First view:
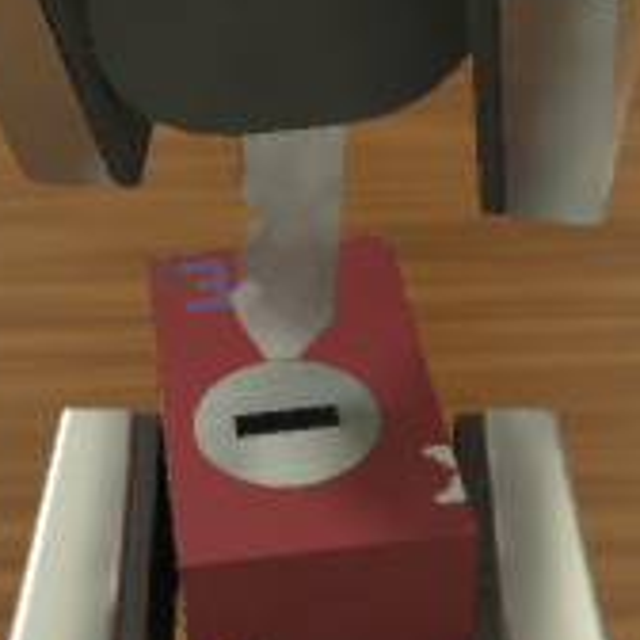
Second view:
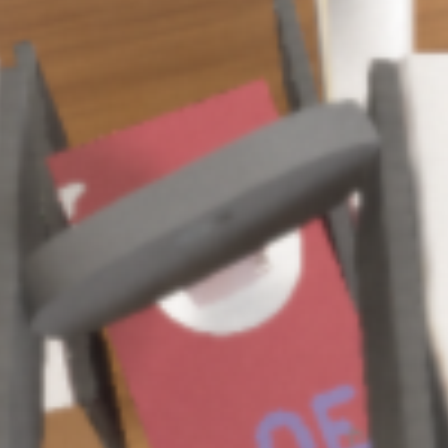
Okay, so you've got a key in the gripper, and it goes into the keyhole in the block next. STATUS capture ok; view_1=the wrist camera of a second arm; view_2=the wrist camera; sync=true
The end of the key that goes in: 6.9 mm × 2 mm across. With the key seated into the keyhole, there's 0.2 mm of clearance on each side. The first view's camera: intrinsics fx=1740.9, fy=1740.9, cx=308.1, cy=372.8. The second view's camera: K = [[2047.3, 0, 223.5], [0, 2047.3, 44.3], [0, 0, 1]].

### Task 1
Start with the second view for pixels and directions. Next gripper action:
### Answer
Swing the key's rear end 3° right, pivoting on its tip. Twist it 6° clockwise, as seen from its rear end. Shift the key 1 mm left and 3 mm up in the image. Then guide it straight in.

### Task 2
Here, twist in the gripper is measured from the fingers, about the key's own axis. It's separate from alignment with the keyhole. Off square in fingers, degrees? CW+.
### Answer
-26°
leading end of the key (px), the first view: [279, 349]
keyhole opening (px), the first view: [286, 421]
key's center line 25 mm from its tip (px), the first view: [290, 26]
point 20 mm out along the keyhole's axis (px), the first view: [276, 181]
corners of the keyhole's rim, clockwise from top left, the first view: [233, 416], [336, 404], [341, 426], [236, 438]
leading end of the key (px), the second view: [233, 281]
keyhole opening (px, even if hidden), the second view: [221, 253]
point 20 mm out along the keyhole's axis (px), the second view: [217, 209]
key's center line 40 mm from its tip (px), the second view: [190, 202]
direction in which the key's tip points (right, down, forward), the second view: [0.07, 0.23, 0.97]
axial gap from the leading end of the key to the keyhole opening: 4 mm
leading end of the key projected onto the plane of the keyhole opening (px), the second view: [234, 288]
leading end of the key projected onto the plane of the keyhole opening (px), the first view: [281, 392]
